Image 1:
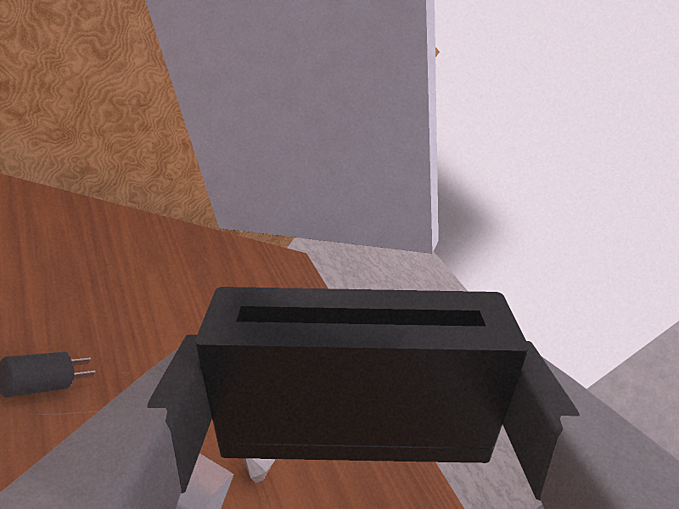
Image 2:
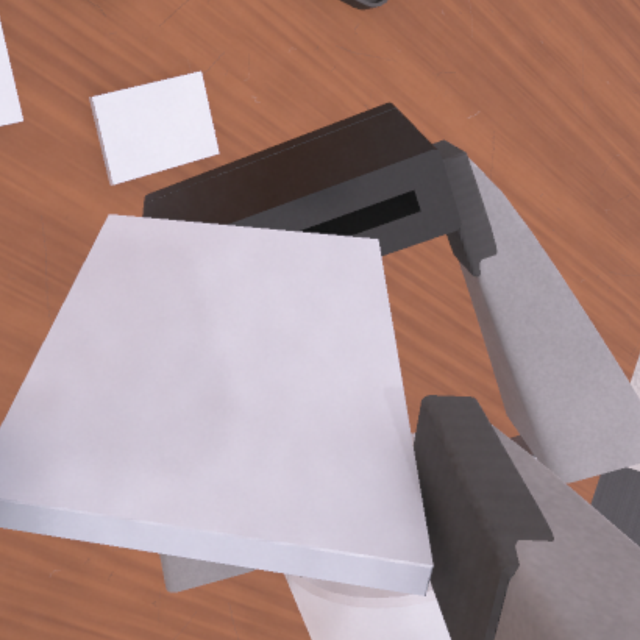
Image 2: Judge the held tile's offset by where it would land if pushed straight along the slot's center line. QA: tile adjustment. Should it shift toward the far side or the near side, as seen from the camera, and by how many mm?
Far side, 10 mm
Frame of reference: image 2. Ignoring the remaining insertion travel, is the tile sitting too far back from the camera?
No.
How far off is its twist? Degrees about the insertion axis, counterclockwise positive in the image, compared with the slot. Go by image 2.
-24
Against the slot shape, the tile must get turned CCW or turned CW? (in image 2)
CCW
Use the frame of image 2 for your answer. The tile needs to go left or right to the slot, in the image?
Right
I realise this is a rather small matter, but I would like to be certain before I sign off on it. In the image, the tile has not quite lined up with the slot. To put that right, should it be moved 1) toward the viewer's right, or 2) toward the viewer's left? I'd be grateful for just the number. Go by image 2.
1
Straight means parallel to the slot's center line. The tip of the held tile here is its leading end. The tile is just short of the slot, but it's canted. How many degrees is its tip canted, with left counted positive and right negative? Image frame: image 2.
-9°
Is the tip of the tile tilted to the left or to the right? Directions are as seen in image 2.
The tip is tilted to the right.
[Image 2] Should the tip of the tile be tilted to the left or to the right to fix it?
The tip should be tilted to the left.
